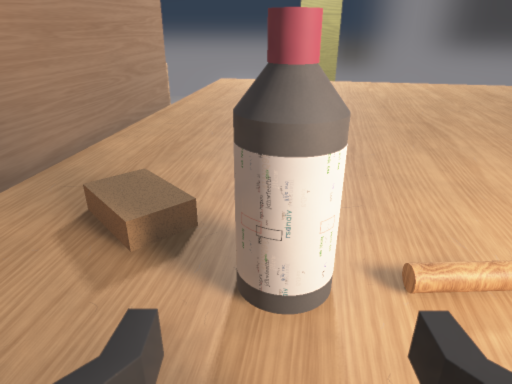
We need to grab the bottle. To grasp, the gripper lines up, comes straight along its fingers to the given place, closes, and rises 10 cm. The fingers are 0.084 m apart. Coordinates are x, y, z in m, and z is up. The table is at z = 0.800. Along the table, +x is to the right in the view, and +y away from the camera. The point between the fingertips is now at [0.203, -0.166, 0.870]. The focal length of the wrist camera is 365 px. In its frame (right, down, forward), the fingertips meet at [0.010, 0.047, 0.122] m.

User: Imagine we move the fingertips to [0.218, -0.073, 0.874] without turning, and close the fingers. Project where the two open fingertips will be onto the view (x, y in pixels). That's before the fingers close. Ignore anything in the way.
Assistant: [225, 200] and [375, 201]

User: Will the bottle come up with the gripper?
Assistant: No.

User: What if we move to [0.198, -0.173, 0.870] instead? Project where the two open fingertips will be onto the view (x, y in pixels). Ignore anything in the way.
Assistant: [138, 350] and [404, 352]

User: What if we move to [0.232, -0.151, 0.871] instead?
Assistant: [247, 301] and [475, 303]

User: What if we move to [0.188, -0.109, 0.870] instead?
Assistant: [158, 241] and [334, 242]

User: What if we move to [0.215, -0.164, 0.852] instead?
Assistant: [200, 366] and [435, 368]
